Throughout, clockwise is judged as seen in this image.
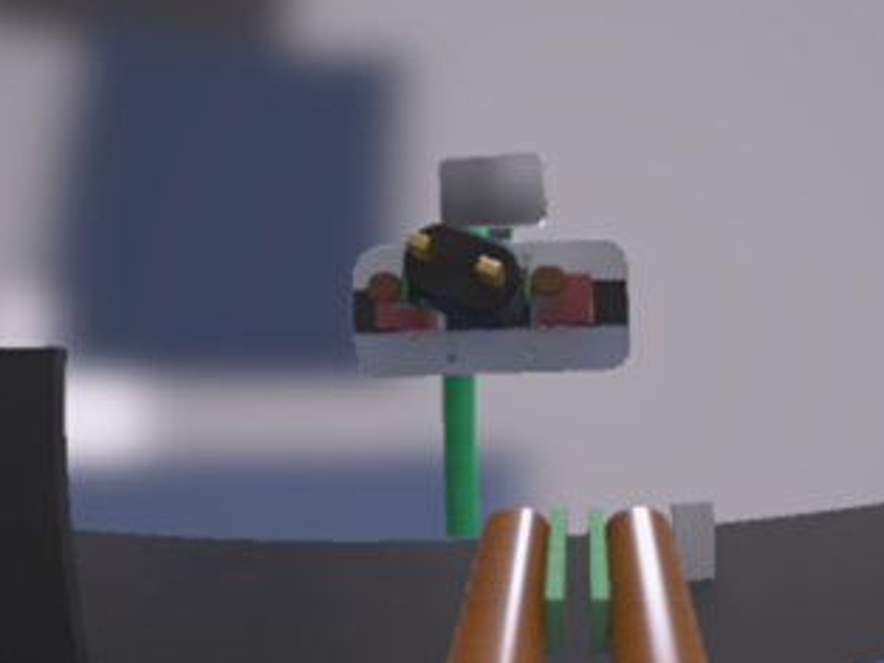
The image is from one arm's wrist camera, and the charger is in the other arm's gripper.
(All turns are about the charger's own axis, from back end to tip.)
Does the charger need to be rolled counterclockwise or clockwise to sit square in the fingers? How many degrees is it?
23° counterclockwise
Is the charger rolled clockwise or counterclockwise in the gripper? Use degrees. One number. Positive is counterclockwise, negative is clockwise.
-23
